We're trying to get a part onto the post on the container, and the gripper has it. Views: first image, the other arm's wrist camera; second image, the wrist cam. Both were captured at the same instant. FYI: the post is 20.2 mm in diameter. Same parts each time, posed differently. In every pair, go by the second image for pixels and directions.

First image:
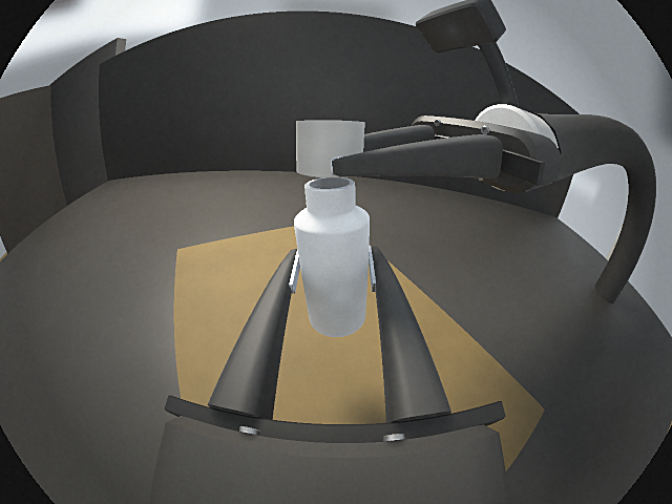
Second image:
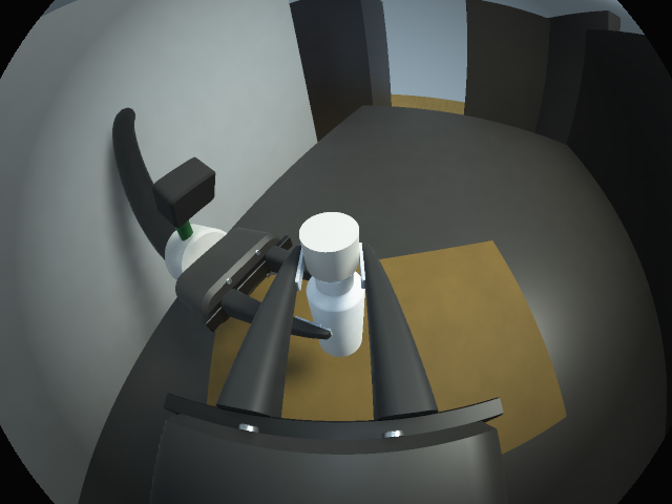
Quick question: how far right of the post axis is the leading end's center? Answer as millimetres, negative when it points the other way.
0
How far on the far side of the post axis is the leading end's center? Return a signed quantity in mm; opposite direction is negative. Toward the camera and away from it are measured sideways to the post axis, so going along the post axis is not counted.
0
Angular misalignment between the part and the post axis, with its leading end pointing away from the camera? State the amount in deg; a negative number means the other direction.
+4.2
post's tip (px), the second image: (333, 268)
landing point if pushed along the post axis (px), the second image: (333, 268)

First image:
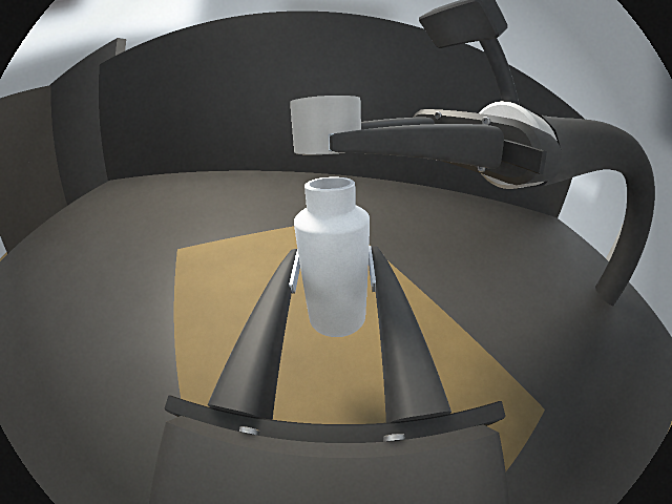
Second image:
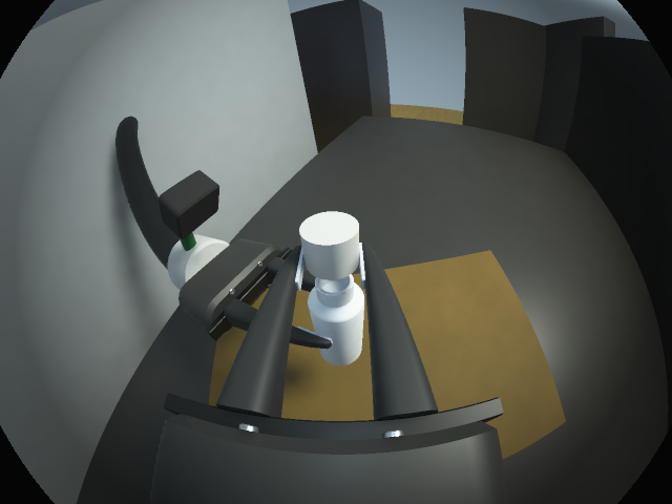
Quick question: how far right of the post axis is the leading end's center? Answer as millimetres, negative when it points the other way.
0
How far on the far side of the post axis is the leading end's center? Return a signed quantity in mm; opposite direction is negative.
0
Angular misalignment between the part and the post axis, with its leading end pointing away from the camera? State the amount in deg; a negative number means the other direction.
0.0
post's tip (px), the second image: (334, 280)
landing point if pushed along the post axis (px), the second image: (334, 280)

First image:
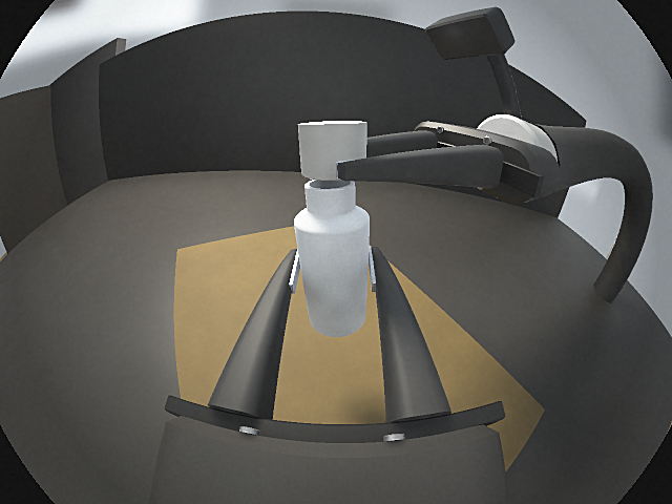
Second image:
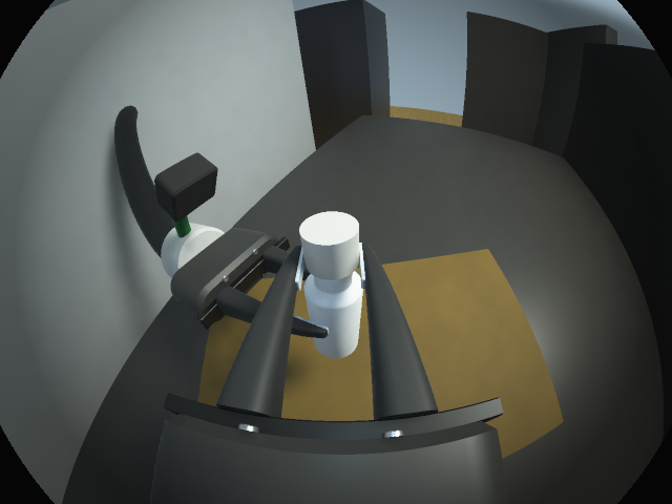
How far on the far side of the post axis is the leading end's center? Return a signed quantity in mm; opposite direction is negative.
-2
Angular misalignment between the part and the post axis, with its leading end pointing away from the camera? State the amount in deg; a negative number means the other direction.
+0.1
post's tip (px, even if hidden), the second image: (332, 264)
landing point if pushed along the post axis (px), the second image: (332, 267)

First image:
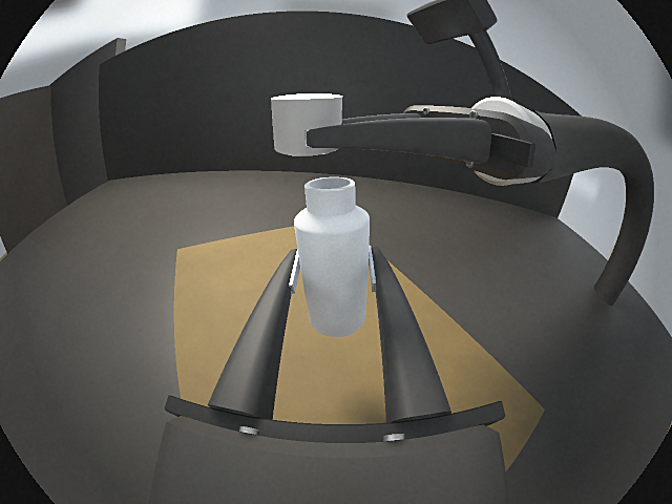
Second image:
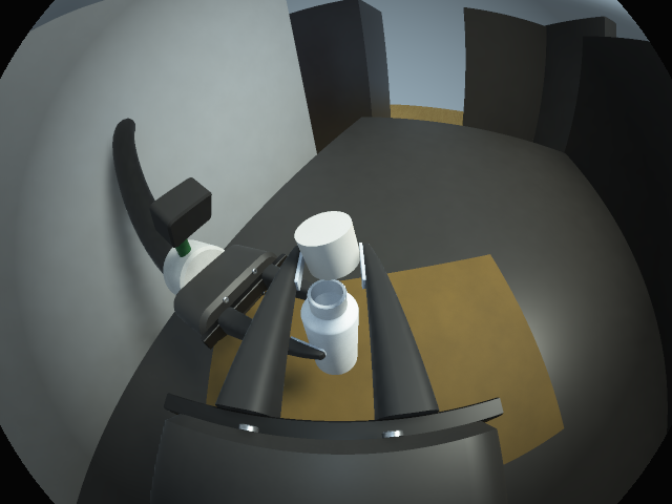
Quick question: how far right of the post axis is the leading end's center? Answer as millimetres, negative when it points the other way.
+5
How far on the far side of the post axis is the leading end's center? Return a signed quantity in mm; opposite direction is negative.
+6
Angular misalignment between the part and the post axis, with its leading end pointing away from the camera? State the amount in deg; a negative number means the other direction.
-1.7
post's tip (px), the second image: (326, 292)
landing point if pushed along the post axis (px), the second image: (336, 282)

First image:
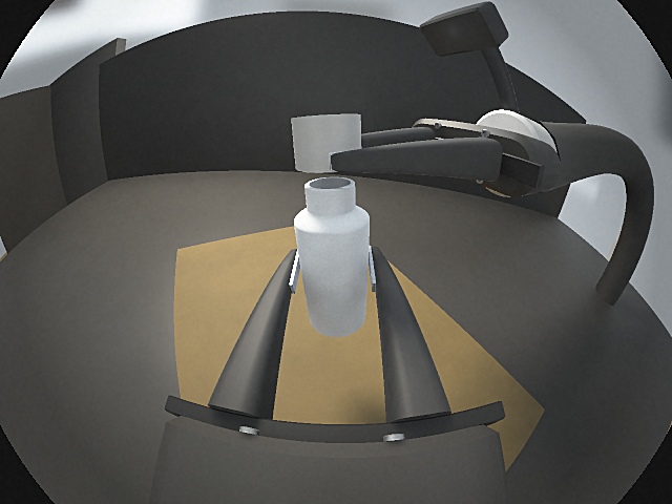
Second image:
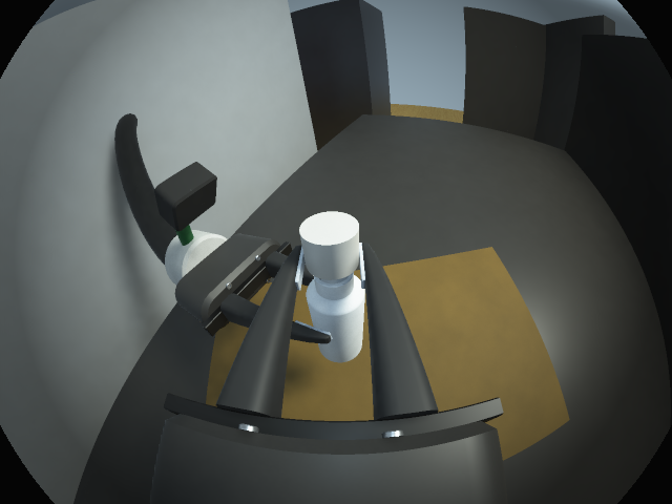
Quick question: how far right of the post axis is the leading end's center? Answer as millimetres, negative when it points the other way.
0
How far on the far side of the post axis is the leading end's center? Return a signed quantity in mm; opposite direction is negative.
0
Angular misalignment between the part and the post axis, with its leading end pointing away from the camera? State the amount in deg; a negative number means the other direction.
0.0
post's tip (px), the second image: (333, 271)
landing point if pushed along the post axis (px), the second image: (333, 271)
